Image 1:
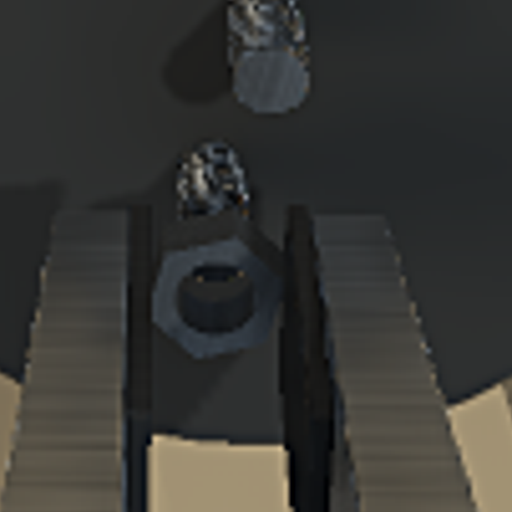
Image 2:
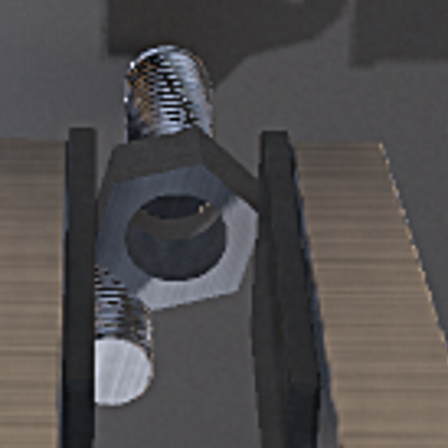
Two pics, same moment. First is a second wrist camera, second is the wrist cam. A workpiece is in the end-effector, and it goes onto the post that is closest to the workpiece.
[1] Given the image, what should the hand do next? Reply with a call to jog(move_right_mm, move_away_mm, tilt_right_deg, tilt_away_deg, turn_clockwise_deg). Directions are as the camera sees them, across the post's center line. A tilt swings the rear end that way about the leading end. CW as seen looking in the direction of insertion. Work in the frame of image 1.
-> jog(0.0, -0.1, 0, 0, 0)
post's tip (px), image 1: (214, 252)
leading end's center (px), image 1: (214, 265)
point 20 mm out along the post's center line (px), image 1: (220, 393)
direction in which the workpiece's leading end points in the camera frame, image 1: [0.02, -0.52, 0.86]
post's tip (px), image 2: (172, 182)
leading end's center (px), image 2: (174, 196)
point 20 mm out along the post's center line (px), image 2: (181, 355)
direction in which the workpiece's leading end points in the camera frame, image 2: [0.01, -0.52, 0.85]
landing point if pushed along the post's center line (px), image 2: (173, 181)
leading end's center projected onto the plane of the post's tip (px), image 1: (214, 253)
